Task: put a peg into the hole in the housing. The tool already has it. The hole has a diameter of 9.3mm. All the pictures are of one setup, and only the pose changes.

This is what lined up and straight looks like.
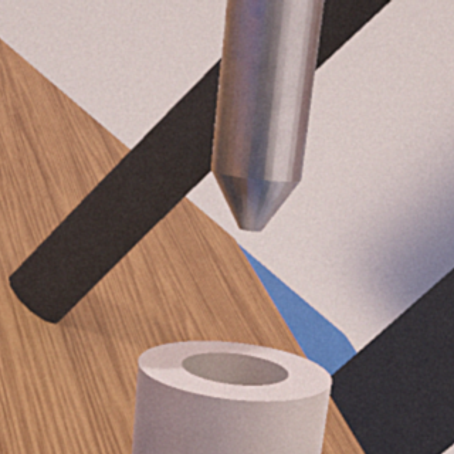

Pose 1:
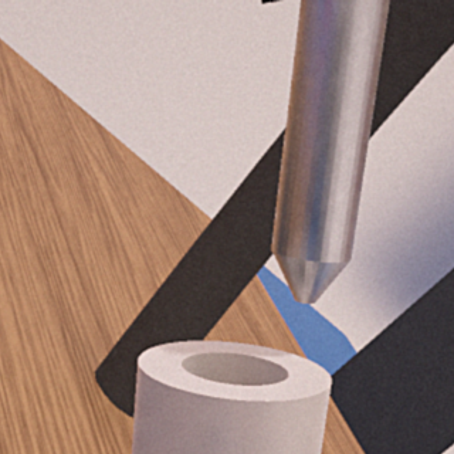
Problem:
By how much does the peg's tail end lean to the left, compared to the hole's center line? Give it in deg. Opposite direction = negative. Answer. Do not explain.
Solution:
0
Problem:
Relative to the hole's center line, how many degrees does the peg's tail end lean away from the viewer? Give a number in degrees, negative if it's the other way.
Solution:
0
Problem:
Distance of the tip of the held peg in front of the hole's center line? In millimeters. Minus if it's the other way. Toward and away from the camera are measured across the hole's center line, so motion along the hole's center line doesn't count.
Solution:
-7.9
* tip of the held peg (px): (305, 301)

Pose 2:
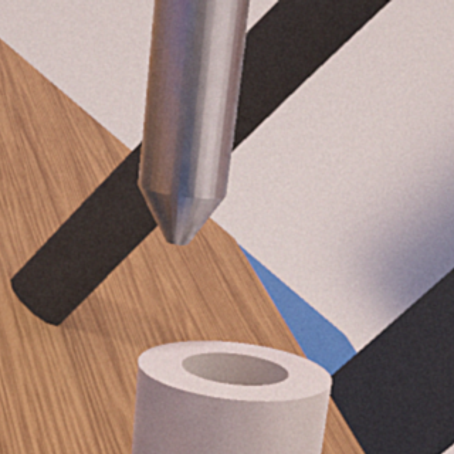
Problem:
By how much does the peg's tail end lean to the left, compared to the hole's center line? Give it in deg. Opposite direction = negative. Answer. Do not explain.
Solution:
-1
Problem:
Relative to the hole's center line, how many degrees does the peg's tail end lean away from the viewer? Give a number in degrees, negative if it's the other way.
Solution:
-2
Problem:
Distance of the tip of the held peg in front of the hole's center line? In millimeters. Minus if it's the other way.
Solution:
-2.0
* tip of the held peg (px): (177, 242)

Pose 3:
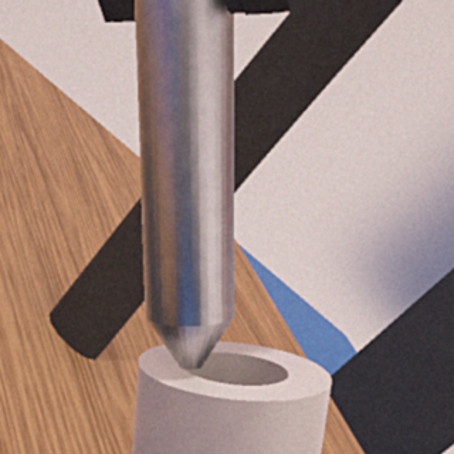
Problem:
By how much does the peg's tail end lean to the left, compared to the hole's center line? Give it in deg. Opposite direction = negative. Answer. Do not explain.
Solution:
6
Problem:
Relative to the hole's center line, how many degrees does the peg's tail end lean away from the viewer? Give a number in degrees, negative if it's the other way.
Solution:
0
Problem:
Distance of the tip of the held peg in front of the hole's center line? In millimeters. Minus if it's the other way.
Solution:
2.1
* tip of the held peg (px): (191, 366)

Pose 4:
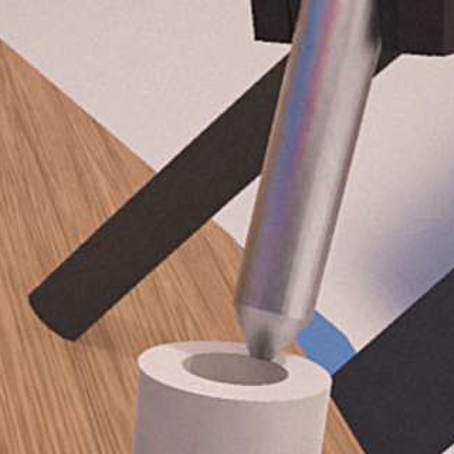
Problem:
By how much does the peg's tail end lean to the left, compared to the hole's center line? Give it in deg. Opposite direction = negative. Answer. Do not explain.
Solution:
-7
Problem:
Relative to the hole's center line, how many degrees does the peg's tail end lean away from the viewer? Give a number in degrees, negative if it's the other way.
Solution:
10
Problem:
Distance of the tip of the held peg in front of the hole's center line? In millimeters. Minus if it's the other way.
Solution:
-2.7
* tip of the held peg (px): (260, 358)

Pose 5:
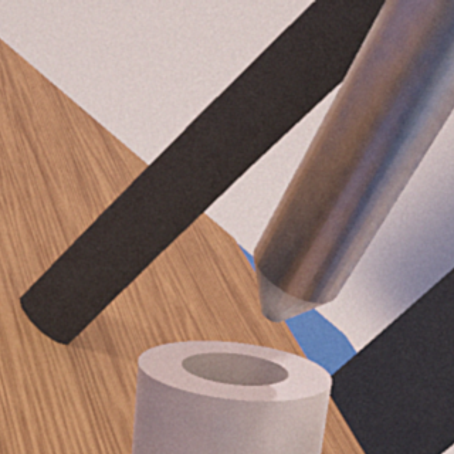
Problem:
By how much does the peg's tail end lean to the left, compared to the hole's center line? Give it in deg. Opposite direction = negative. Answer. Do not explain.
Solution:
-19
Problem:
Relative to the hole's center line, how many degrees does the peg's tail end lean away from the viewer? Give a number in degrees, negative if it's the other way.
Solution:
-20
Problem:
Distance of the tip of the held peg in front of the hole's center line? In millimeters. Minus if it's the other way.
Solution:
4.6
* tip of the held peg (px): (271, 314)

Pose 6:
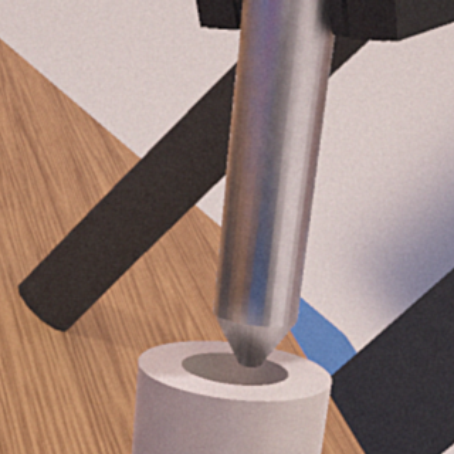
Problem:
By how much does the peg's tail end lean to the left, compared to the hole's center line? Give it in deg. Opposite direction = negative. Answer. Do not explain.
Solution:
0
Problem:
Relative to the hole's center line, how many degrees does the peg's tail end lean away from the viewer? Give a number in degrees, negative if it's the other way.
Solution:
0
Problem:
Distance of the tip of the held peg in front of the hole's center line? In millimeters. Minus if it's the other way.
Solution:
-1.2
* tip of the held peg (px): (249, 364)

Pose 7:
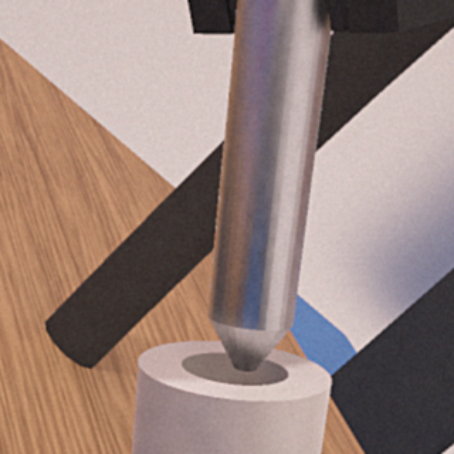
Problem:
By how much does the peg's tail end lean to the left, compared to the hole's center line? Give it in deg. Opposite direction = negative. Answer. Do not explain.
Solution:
0
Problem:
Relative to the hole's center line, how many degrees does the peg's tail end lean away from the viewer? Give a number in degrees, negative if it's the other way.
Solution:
0
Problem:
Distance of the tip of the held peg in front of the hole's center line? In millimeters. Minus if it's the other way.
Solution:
0.2
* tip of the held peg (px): (245, 368)
